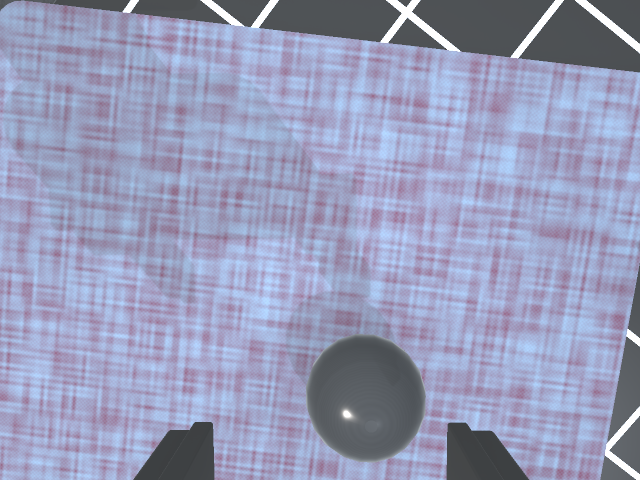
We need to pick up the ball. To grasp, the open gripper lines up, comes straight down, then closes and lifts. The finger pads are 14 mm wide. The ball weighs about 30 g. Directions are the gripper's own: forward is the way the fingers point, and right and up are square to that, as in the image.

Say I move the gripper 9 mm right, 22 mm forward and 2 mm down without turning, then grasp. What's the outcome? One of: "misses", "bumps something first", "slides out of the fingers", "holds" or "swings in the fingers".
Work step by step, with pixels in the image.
Open fingertips: [259, 417] and [453, 417]
Their height above the table: 48 mm
Way in: clear.
Between the pads: nothing. They close 2 mm short of it.
Answer: misses

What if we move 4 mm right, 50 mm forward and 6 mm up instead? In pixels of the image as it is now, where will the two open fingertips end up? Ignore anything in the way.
[258, 361] and [418, 361]

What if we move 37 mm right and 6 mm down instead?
[351, 471] and [586, 472]

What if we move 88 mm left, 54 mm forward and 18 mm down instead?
[42, 414] and [192, 414]

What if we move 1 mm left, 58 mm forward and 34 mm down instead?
[251, 447] and [401, 448]
